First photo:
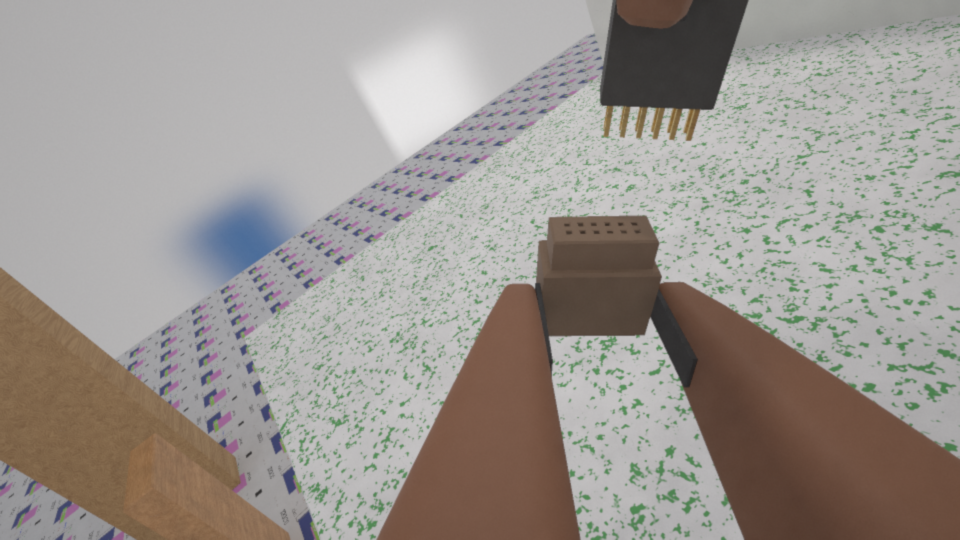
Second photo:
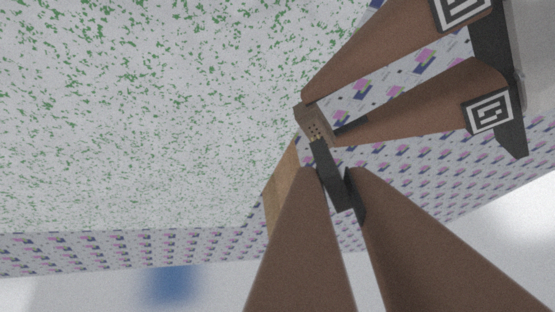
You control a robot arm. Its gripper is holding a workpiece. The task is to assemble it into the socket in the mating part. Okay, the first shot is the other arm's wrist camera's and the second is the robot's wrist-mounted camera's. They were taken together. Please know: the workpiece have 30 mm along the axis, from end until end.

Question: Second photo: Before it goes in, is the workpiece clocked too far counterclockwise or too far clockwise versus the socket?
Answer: clockwise
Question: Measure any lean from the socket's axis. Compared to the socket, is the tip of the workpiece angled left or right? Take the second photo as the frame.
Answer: Left.
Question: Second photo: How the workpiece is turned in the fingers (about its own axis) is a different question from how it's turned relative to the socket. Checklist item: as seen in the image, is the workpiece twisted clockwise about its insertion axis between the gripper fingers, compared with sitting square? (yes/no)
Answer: No
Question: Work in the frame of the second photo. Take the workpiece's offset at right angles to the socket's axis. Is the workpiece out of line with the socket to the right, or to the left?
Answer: left
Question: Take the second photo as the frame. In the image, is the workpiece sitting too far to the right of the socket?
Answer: No
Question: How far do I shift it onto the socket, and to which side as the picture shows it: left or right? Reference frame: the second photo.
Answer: 0.9 mm to the right
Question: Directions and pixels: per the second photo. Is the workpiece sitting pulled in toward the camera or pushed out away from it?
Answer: Pulled in toward the camera, 4.4 mm.
